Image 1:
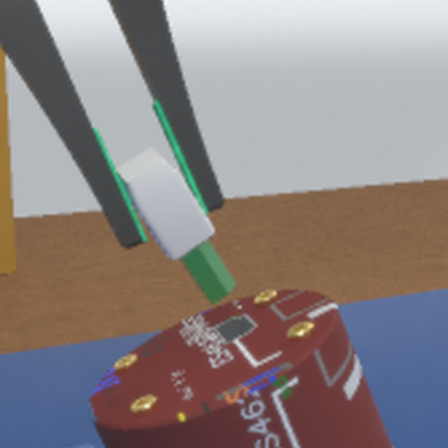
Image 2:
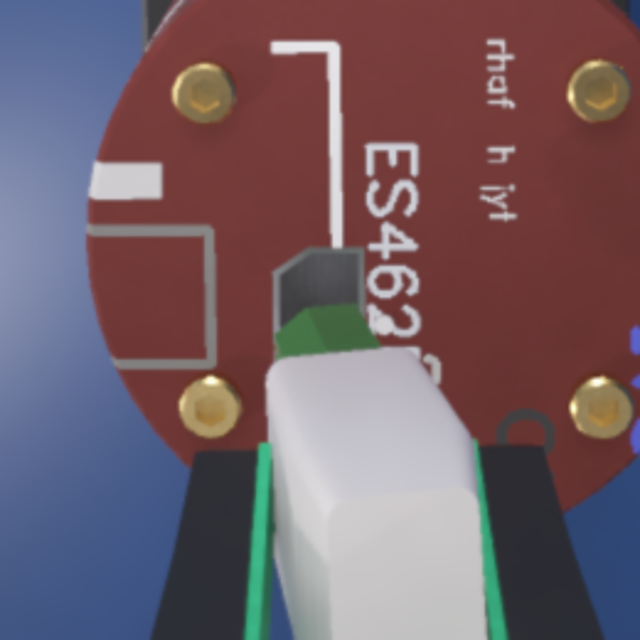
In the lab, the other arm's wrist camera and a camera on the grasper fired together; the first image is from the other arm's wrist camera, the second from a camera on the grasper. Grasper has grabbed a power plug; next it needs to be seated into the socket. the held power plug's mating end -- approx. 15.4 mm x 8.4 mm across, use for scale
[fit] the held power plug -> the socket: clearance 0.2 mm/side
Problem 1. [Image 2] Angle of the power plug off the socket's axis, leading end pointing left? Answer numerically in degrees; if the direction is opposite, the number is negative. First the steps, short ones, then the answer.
Leading end at (317, 385)
30 mm back along its center line: (376, 523)
If it were straight, that would be at (312, 586)
The difference has a component of 61.9 px right
At about 12.82 px/mm, that's 61.9 / 12.82 = 4.8 mm
Its tail end leans asin(4.8 / 30) = 9° that way, so its leading end points left
Answer: 9

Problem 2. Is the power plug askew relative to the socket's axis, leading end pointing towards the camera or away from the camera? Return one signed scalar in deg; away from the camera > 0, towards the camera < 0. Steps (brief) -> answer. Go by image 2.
Leading end at (317, 385)
30 mm back along its center line: (376, 523)
If it were straight, that would be at (312, 586)
The difference has a component of 59.9 px towards the camera
At about 12.51 px/mm, that's 59.9 / 12.51 = 4.8 mm
Its tail end leans asin(4.8 / 30) = 9° that way, so its leading end points away from the camera
Answer: 9

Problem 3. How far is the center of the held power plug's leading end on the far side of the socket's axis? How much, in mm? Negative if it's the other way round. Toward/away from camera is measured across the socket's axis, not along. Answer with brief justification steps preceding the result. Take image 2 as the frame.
Image 2: leading end at (317, 385), socket at (319, 323)
Image 1: leading end at (217, 286), socket at (235, 328)
Let g be the gap along the axis, d the offset away from image 2's camera, and s the offset to the right in image 2
s ≈ 0.0 mm
In image 2 it looks 5.7 mm out along the axis: 0.43 g + 0.9 d = 5.7
In image 1 it looks 12.2 mm out along the axis: 0.94 g + 0.33 d - 0.02 s = 12.2
Solving: g = 12.9 mm, d = 0.2 mm
Answer: 0.2
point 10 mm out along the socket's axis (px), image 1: (221, 296)
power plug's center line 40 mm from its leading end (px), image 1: (141, 168)
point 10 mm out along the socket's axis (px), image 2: (318, 369)
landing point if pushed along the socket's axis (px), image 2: (319, 325)
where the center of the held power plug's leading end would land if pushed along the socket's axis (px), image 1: (235, 328)
